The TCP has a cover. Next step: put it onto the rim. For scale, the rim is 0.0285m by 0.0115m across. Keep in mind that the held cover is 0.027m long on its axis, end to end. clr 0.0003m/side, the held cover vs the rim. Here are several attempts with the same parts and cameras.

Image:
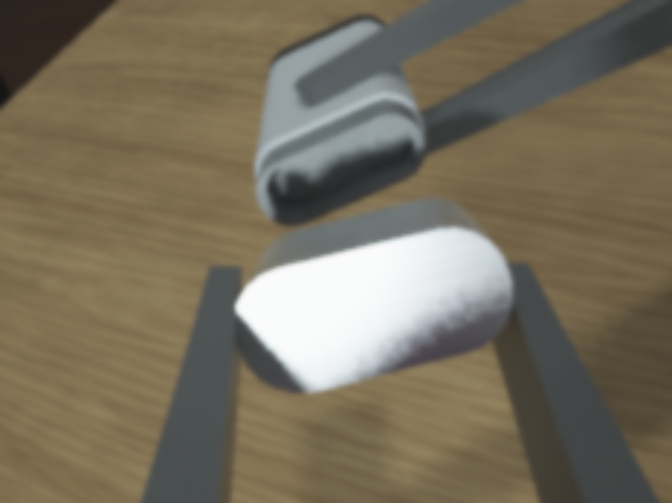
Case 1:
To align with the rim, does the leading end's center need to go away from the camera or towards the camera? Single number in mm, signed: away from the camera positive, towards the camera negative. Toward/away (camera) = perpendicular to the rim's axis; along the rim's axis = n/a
-5
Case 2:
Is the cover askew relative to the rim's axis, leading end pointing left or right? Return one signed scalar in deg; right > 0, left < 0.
+1
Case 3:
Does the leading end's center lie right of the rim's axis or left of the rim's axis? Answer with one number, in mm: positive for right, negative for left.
+3
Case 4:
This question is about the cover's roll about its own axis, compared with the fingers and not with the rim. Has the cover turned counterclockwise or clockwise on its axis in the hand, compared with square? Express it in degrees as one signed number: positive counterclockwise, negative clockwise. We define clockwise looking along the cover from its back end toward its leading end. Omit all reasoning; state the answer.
+14
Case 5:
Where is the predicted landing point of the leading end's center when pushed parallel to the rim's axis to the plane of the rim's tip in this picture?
[361, 200]
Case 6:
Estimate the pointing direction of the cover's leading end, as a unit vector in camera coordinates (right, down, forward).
[0.07, -0.10, 0.99]
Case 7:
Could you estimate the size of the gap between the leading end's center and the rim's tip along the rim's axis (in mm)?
26

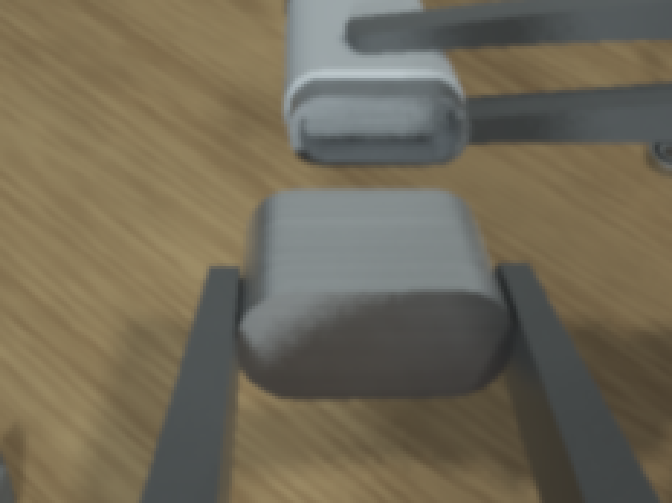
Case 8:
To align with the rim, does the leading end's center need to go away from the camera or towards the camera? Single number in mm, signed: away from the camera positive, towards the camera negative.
-5
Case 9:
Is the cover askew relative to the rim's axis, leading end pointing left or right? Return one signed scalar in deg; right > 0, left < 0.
0
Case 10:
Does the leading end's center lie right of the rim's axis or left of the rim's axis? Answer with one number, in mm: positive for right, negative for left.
-5
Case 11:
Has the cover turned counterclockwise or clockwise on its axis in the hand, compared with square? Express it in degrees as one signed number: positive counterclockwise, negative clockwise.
0
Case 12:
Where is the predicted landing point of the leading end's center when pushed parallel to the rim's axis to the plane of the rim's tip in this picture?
[352, 167]
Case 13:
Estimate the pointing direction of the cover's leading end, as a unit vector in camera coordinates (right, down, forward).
[0.01, -0.40, 0.92]
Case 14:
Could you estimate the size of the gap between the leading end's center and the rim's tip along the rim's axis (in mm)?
24

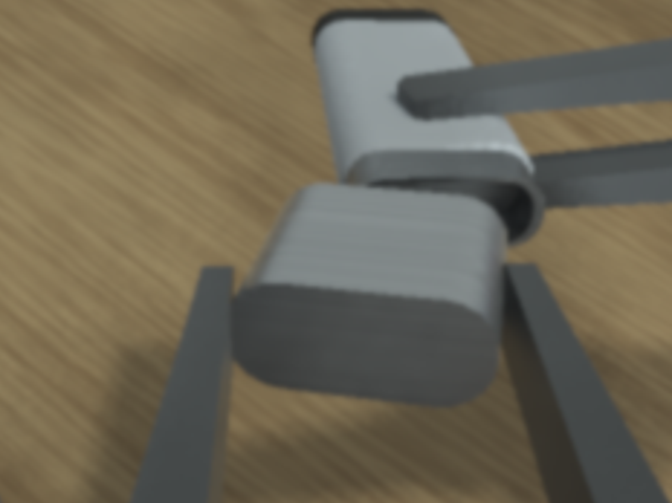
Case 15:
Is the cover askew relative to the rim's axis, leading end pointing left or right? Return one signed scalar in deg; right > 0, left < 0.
+14
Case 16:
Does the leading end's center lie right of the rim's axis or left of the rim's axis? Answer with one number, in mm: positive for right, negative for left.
-9
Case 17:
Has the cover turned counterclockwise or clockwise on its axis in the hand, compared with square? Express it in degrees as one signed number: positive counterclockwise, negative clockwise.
0
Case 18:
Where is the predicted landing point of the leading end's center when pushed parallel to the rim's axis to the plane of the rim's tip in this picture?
[385, 215]
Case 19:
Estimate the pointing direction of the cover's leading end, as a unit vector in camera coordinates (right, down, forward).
[0.22, -0.39, 0.89]
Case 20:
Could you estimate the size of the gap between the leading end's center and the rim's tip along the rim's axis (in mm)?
6

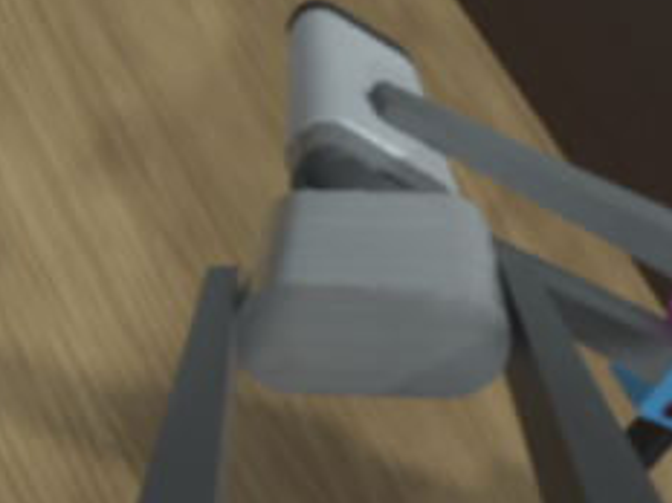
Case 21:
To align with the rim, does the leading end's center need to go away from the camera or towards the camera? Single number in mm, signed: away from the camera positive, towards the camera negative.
+2
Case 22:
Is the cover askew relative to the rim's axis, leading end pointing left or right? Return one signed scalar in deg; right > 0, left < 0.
+4
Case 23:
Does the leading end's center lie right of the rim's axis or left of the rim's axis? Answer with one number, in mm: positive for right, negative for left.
-1
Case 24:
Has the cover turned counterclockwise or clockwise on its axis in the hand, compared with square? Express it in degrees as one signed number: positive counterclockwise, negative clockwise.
0
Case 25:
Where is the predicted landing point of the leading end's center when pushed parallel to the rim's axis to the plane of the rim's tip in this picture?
[367, 201]
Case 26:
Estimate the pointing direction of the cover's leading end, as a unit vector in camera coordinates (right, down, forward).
[0.09, -0.36, 0.93]
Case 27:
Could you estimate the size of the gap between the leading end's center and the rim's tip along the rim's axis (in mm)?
12

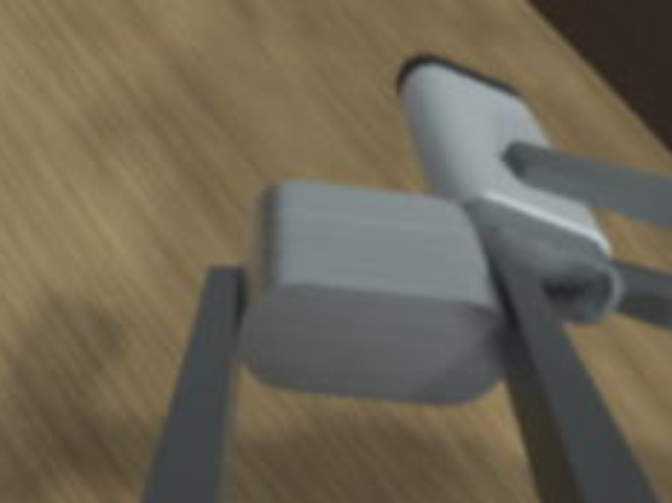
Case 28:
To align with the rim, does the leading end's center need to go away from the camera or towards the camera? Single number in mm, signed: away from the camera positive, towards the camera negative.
+21
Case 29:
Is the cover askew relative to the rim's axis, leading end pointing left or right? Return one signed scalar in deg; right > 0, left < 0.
-1
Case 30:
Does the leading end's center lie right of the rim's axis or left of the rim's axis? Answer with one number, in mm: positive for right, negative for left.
-23
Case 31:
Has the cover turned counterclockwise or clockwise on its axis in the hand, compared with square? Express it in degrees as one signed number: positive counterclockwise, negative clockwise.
-9
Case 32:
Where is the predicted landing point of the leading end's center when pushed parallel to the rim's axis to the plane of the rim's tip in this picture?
[356, 207]
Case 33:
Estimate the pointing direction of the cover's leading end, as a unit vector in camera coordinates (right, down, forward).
[-0.01, -0.40, 0.92]
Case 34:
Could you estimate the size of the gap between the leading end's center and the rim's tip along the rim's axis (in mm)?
9

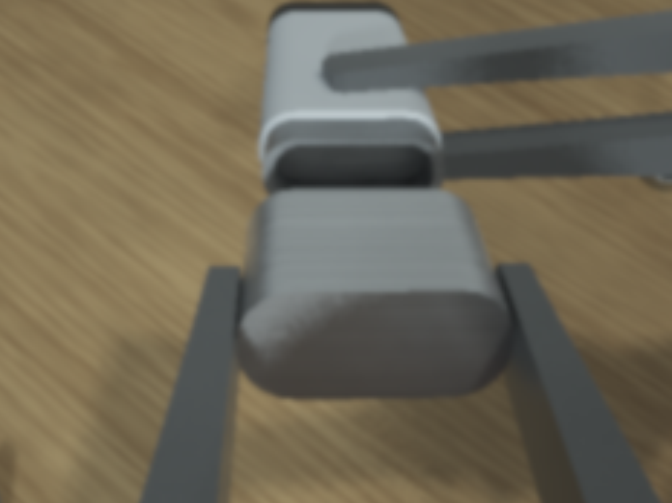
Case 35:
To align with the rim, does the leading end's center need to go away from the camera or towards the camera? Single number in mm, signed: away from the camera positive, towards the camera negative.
0
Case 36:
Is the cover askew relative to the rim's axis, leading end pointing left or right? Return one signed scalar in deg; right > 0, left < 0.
0
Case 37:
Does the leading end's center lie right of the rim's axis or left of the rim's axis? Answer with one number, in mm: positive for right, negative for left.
0
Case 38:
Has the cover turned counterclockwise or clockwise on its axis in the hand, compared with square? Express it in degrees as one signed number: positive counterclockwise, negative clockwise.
0
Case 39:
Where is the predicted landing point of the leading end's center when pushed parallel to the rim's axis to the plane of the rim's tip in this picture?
[353, 174]
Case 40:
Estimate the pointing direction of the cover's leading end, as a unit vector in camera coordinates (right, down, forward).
[0.01, -0.40, 0.92]
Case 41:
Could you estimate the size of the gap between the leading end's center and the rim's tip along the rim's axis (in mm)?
21

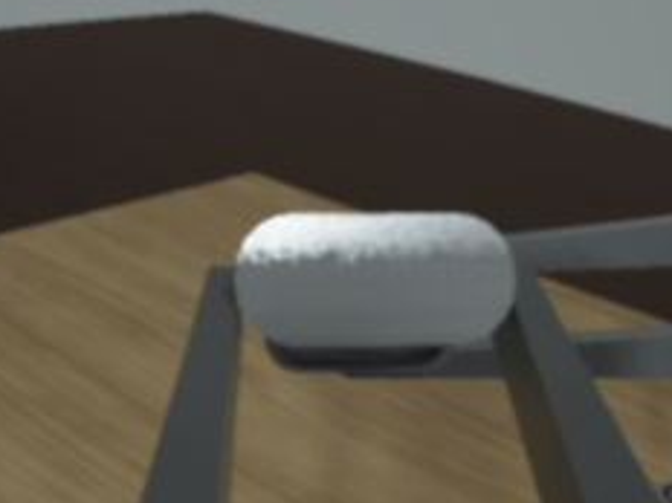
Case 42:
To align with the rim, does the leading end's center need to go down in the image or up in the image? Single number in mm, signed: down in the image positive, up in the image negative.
+7
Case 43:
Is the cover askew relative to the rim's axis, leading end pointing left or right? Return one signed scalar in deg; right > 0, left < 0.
0
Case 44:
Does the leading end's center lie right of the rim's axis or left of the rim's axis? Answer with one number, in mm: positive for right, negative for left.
-1
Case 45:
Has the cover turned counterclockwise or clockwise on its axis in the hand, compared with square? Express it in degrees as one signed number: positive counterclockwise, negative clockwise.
0
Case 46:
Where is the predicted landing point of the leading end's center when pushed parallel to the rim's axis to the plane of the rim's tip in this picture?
[358, 288]
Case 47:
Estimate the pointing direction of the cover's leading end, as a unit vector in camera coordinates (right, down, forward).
[0.01, 0.18, 0.98]
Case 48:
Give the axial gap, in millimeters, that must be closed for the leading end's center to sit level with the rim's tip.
Can't tell exactly when looking along the axis: probably 2 to 18 mm. A side view would help.

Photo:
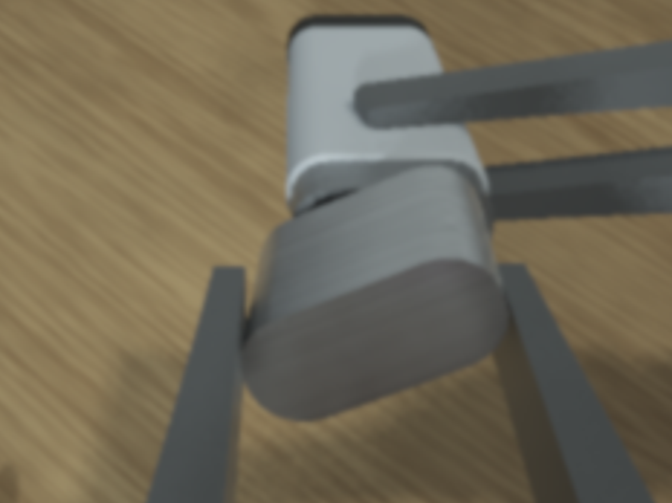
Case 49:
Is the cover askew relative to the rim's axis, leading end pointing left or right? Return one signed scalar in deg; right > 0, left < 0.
+3
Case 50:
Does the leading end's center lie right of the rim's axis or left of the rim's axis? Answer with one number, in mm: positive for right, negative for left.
-4
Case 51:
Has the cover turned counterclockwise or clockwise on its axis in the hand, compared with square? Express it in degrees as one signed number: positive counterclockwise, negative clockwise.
+25
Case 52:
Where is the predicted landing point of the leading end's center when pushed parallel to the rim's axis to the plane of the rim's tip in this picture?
[369, 230]
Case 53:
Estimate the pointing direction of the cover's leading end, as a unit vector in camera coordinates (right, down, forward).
[0.06, -0.37, 0.93]
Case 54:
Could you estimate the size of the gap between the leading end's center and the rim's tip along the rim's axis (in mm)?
3
